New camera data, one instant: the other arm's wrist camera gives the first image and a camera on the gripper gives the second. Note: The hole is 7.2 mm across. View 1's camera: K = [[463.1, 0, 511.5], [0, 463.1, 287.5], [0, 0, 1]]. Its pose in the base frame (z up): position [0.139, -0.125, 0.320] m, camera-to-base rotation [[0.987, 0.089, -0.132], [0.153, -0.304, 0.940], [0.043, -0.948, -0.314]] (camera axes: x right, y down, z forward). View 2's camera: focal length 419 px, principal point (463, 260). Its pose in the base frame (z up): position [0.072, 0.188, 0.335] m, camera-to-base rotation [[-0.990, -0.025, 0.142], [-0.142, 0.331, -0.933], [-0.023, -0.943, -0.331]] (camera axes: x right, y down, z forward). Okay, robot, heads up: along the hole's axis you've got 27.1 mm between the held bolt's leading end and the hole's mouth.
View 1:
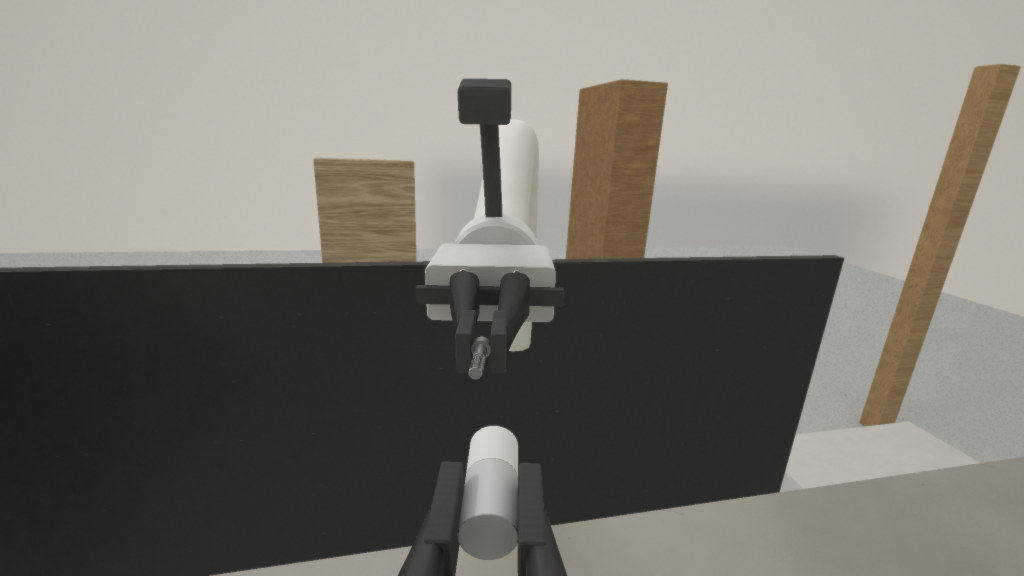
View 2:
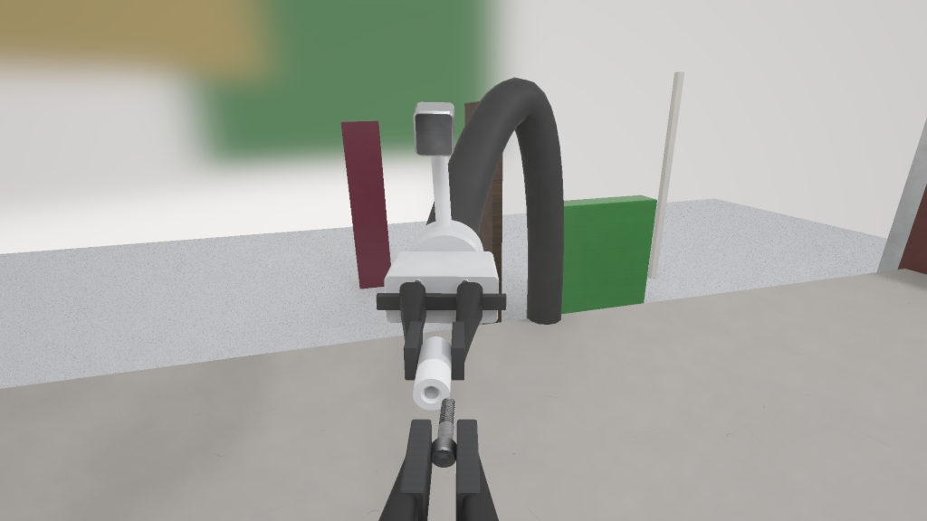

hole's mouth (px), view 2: (431, 394)
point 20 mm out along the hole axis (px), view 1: (496, 415)
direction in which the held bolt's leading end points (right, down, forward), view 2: [0.03, -0.34, 0.94]
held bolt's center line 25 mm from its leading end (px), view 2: (444, 449)
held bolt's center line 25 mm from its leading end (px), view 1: (481, 348)
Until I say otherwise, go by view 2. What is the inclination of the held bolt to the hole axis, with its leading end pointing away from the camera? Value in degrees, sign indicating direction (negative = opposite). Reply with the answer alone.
-2
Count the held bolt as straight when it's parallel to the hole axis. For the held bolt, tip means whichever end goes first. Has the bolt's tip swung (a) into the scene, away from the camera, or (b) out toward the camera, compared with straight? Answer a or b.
b
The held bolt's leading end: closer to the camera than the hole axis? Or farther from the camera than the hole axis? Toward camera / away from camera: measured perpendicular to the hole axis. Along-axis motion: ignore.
closer
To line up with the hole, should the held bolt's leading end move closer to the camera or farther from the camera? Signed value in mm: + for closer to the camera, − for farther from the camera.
-16.4
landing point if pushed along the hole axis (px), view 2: (450, 366)
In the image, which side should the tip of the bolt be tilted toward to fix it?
Left
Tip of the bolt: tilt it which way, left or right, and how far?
2° to the left
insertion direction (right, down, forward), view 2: [0.00, -0.31, 0.95]
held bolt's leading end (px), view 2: (448, 403)
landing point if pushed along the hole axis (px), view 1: (469, 410)
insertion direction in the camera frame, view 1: [-0.01, 0.33, -0.94]
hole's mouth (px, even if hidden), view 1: (494, 445)
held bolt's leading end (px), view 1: (475, 373)
